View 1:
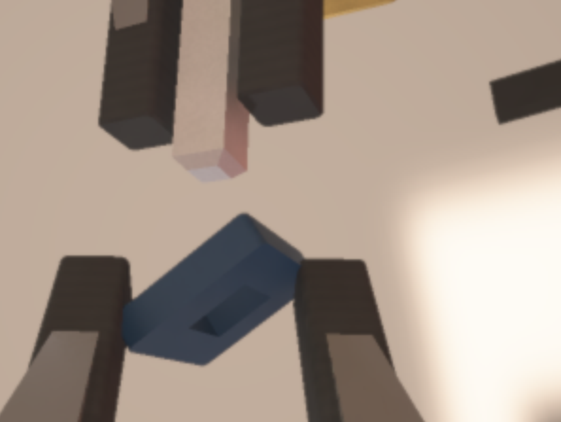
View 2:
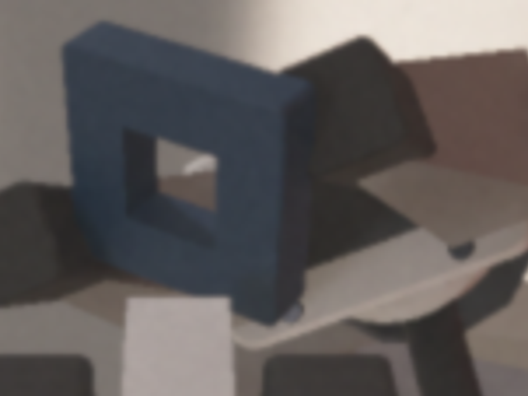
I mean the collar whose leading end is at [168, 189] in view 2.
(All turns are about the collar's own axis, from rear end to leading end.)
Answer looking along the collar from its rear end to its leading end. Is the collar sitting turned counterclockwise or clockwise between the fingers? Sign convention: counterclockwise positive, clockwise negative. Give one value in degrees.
+29.8
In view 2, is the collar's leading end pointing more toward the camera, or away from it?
Toward
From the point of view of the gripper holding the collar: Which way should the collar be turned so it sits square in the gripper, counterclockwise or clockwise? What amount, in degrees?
29.8° clockwise
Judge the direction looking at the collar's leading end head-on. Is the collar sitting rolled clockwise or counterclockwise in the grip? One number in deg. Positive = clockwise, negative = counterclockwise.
+29.8
